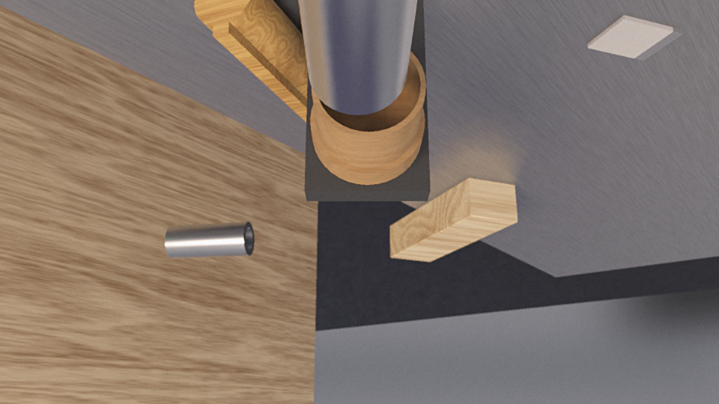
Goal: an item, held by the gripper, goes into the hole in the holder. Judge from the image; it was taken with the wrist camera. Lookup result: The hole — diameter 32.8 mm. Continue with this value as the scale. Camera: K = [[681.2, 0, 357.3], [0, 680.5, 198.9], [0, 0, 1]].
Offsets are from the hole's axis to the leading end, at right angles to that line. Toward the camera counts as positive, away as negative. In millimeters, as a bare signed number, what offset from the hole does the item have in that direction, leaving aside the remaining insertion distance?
5
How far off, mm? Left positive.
3 mm
